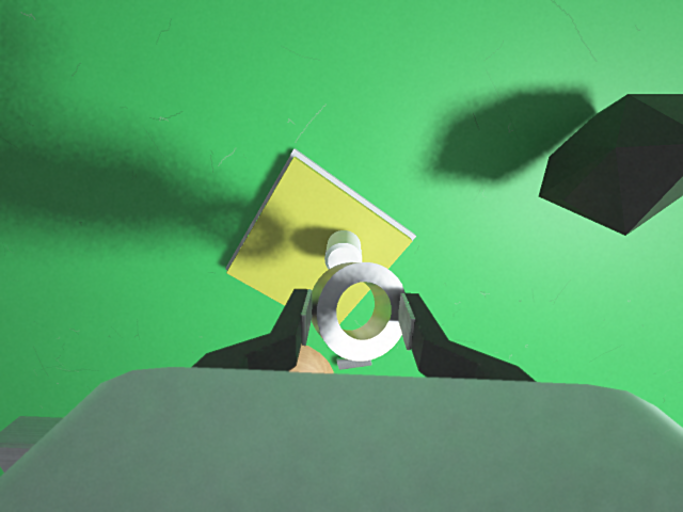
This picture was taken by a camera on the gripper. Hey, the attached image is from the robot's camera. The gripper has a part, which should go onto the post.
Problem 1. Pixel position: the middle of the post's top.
[343, 261]

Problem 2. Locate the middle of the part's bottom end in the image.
[351, 304]

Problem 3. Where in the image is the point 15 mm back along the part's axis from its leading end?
[363, 310]

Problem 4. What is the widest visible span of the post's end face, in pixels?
30 px

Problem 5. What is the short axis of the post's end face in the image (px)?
27 px

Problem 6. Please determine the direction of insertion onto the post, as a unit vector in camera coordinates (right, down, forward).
[0.03, -0.42, 0.91]

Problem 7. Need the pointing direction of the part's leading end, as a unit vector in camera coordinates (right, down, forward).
[-0.29, 0.02, 0.96]

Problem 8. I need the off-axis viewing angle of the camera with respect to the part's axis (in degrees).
21°

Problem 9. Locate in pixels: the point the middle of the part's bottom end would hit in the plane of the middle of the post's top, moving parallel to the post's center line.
[350, 266]

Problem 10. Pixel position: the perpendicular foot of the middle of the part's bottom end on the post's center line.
[341, 298]

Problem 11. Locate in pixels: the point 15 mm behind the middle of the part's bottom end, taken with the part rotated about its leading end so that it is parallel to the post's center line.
[351, 327]

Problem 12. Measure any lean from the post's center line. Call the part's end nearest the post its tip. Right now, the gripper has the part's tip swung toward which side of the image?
Left

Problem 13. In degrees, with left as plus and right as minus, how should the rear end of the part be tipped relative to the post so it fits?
+18°

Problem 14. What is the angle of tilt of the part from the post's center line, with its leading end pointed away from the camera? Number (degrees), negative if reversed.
26

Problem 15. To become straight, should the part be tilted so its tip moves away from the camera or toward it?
It should be tilted so its tip moves toward the camera.

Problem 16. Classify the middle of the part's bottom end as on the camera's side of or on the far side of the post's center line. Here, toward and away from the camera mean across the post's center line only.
Far side

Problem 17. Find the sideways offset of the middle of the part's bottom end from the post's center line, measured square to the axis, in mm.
5 mm
